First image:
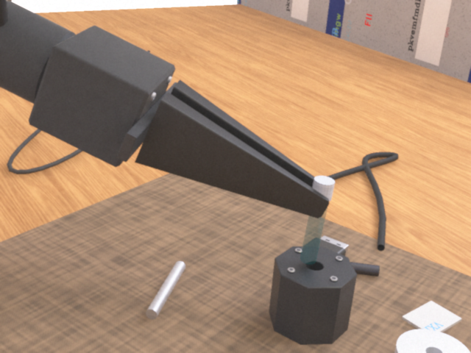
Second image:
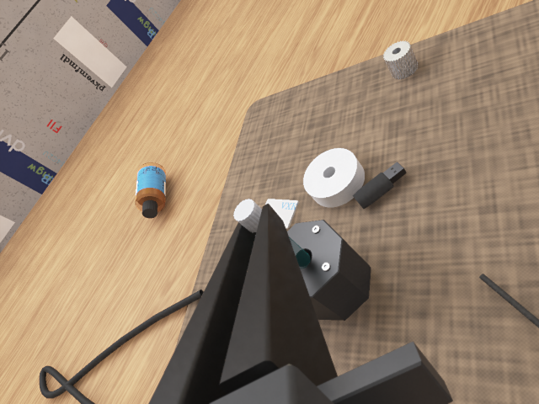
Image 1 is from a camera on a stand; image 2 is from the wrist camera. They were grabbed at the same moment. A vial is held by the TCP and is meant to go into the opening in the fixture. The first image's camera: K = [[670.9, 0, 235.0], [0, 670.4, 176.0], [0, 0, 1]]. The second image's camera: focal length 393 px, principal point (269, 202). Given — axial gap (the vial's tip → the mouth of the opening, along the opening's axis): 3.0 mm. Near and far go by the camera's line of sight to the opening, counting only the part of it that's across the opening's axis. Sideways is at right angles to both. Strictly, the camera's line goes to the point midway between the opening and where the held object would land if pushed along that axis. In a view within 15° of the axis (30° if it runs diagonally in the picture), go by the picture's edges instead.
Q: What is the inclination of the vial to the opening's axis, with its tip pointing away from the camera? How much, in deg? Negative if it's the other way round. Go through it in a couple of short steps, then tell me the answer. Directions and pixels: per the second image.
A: Tip at (303, 261)
50 mm back along its center line: (249, 215)
If it were straight, that would be at (251, 219)
The difference has a component of 3.9 px away from the camera
At about 1.37 px/mm, that's 3.9 / 1.37 = 2.8 mm
Its back end leans asin(2.8 / 50) = 3° that way, so its tip points toward the camera
=> -3
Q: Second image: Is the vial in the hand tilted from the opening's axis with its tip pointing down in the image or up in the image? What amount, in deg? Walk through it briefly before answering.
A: Tip at (303, 261)
50 mm back along its center line: (249, 215)
If it were straight, that would be at (251, 219)
The difference has a component of 2.6 px up in the image
At about 2.09 px/mm, that's 2.6 / 2.09 = 1.2 mm
Its back end leans asin(1.2 / 50) = 1° that way, so its tip points down in the image
=> down, 1 degree
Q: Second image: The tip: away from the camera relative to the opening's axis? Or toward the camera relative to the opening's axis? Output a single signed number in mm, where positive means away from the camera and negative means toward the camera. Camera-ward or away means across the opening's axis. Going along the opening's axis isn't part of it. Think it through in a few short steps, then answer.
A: The second image: tip at (303, 261), opening at (303, 257)
The first image: tip at (307, 260), opening at (314, 265)
Let g be the gap along the axis, d the offset away from the second image's camera, and s the offset downward in the second image
s ≈ 1.7 mm
In the second image it looks -1.4 mm out along the axis: 0.64 g + 0.77 d = -1.4
In the first image it looks -4.6 mm across the axis (right is positive): 0.89 d - 0.45 s = -4.6
Solving: g = 3.0 mm, d = -4.3 mm
=> -4.3
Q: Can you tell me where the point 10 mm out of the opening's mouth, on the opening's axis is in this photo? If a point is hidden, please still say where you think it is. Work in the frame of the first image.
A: (316, 251)
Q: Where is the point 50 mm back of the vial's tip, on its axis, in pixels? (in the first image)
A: (323, 187)
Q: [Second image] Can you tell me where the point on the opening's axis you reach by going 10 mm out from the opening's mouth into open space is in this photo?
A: (294, 250)
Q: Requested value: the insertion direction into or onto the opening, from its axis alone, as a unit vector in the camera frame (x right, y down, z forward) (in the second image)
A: [0.56, 0.50, 0.66]
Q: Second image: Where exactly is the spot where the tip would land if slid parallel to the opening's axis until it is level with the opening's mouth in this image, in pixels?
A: (306, 263)
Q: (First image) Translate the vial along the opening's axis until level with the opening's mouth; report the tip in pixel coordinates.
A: (307, 264)
